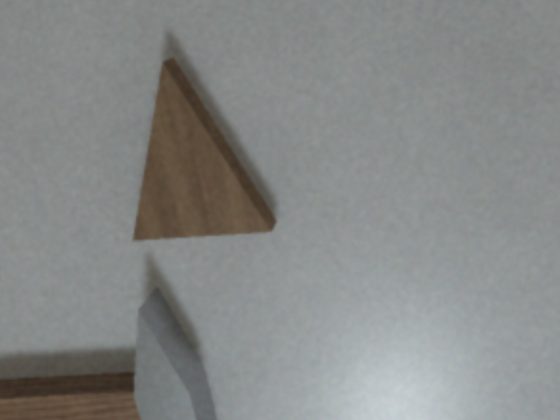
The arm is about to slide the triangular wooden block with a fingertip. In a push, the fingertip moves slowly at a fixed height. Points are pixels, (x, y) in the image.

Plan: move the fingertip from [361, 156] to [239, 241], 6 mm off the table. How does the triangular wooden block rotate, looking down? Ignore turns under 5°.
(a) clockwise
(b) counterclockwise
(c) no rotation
a
